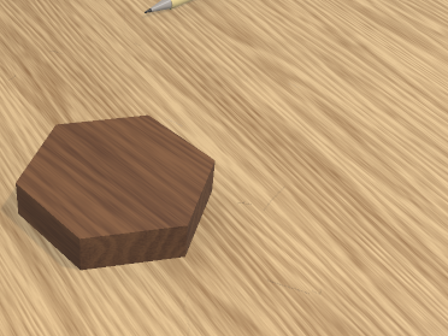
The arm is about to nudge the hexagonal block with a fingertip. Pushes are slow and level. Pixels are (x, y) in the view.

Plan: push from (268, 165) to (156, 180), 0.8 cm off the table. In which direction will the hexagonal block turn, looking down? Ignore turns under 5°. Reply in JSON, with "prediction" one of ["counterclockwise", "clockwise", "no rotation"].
{"prediction": "no rotation"}
